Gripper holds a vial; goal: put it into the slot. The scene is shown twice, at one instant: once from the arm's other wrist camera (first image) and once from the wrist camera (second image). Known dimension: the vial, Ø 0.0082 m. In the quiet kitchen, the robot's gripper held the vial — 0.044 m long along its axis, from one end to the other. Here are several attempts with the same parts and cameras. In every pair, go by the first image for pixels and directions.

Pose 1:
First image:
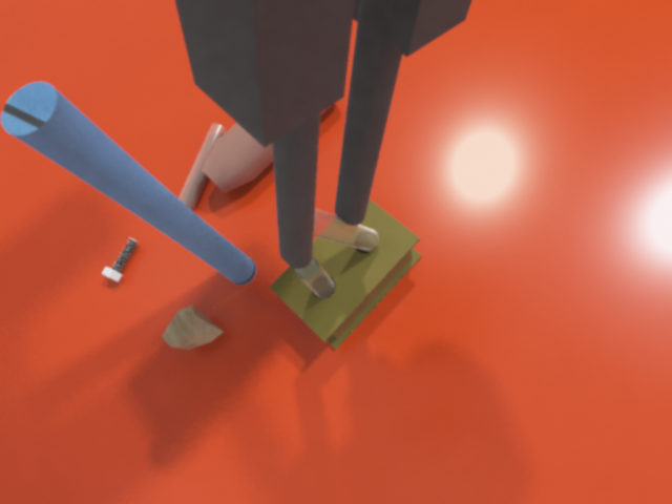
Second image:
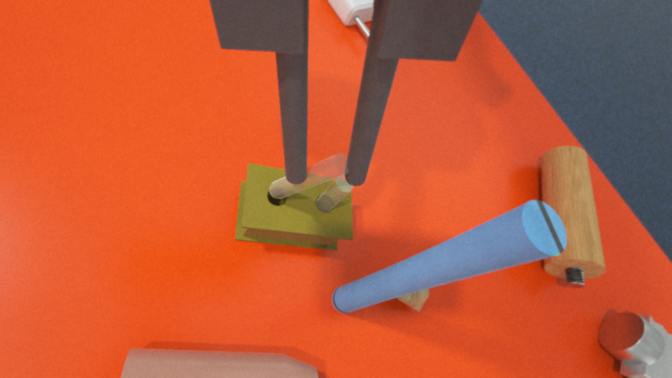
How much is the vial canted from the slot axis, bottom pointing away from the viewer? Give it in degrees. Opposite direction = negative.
5

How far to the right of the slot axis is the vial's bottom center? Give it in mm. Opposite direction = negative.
1.9

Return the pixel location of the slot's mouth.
(365, 242)

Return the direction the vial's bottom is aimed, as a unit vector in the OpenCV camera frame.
[0.49, 0.11, 0.87]

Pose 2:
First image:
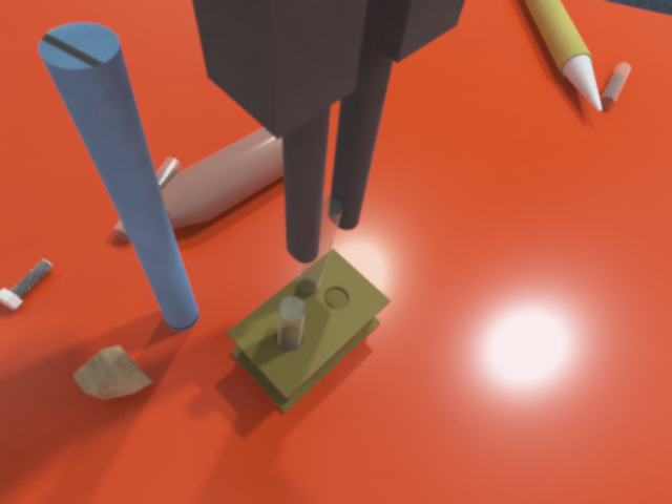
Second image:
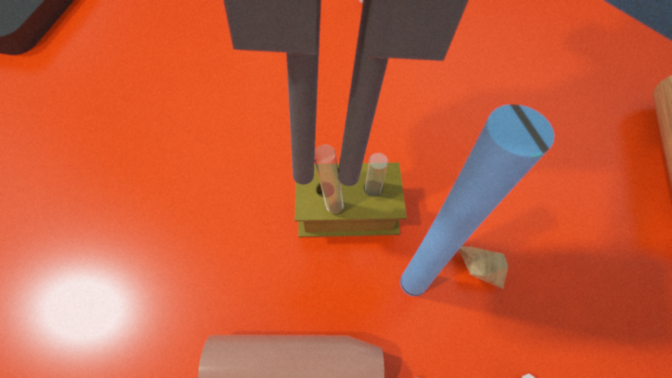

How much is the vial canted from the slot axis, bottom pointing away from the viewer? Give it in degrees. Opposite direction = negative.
-4

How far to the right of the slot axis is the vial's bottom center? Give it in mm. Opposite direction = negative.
-10.9

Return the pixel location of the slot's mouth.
(336, 297)

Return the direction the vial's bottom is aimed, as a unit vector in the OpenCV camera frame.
[-0.18, 0.58, 0.80]
